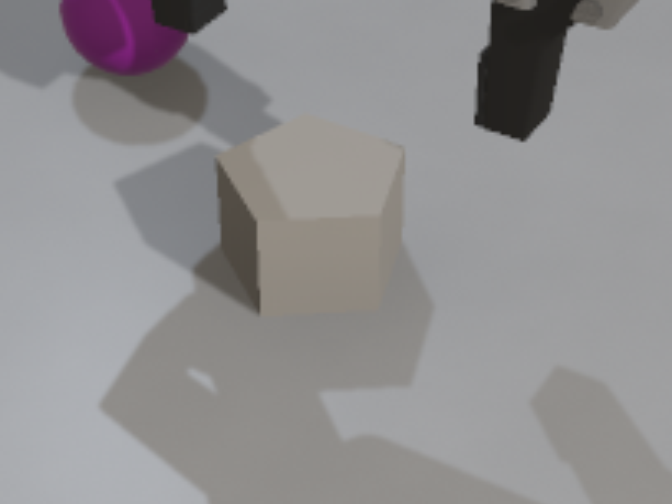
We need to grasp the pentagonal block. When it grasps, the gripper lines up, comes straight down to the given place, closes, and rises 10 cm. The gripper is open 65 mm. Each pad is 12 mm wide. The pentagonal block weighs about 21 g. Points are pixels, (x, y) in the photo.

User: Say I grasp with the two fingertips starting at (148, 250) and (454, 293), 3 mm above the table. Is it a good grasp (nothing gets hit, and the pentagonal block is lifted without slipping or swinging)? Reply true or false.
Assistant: true
